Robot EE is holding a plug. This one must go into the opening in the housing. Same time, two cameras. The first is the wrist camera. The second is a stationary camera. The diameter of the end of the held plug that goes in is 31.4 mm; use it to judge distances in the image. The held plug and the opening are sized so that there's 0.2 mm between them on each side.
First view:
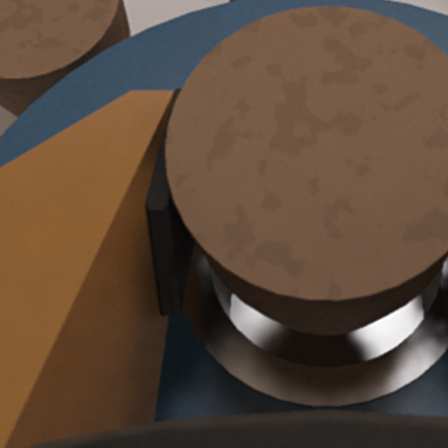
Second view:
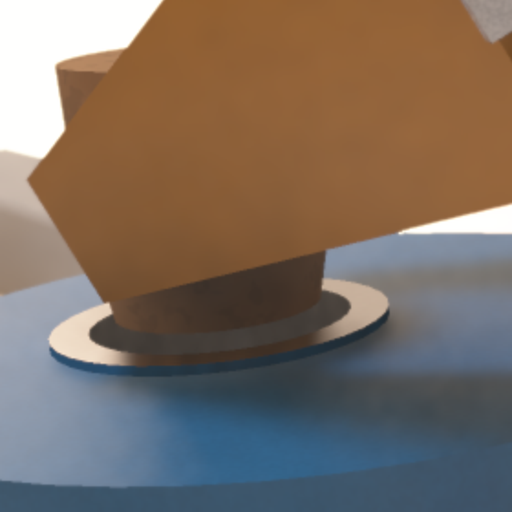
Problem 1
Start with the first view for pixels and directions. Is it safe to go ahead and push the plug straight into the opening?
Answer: Yes. It's lined up and straight, so guide it straight in.

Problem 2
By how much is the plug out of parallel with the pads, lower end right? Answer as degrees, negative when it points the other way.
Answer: 0
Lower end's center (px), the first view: (326, 240)
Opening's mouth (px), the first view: (326, 245)
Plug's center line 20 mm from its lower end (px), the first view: (326, 182)
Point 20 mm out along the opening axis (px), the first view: (326, 189)
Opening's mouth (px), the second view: (221, 317)
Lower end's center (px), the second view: (218, 306)
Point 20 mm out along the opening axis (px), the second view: (207, 158)
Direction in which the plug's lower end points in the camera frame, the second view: [0.06, 0.99, 0.13]
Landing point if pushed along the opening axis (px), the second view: (219, 317)
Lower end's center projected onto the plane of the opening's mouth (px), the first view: (326, 243)
